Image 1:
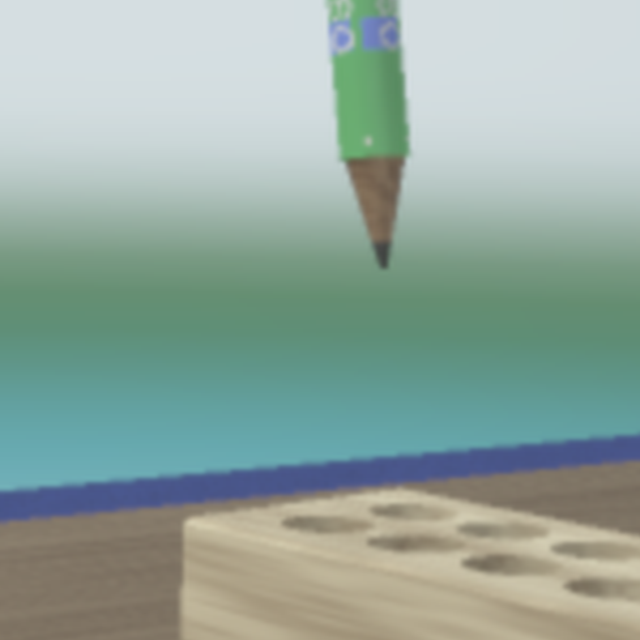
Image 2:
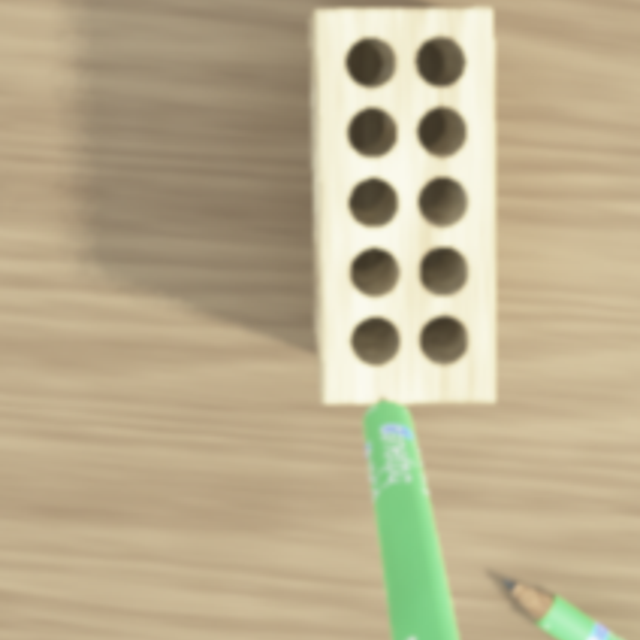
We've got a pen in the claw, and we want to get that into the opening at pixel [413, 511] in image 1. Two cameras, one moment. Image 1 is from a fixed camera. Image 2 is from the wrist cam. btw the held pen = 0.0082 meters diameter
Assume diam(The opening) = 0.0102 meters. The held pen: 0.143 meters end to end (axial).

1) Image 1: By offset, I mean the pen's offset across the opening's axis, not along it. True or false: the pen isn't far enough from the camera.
False
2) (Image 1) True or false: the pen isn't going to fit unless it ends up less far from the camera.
True
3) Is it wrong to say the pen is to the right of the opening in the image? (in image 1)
Yes
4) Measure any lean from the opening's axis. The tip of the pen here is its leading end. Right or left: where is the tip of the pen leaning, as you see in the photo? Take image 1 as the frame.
right
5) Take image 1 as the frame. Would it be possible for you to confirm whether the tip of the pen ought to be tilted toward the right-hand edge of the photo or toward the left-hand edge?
It ought to be tilted toward the left-hand edge.
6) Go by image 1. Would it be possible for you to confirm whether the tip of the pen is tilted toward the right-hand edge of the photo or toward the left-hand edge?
It is tilted toward the right-hand edge.
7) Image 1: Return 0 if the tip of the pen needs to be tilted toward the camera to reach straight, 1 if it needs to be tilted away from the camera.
1
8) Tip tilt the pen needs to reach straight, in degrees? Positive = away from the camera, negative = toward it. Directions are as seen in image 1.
+5°
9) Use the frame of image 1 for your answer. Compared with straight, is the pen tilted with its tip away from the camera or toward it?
It's tilted with its tip toward the camera.
